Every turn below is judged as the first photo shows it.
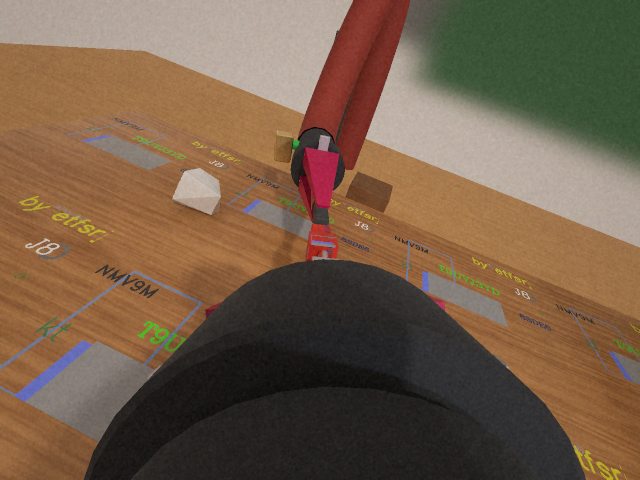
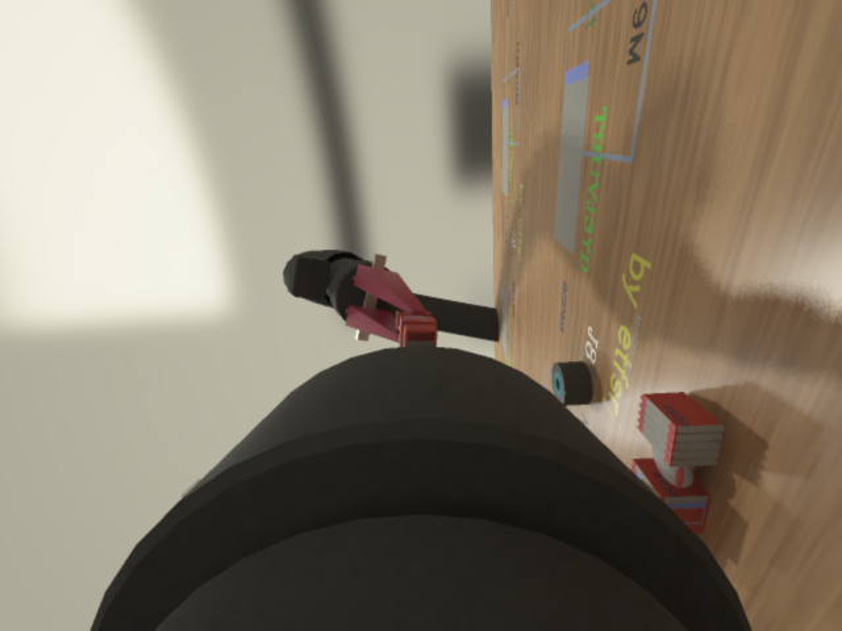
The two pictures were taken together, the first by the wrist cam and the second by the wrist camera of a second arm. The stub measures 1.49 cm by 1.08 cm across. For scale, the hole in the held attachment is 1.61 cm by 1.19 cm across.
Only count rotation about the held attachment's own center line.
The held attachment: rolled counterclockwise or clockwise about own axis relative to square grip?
clockwise
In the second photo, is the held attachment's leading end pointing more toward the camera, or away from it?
toward
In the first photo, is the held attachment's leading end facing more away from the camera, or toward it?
away
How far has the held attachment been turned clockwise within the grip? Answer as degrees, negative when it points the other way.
11
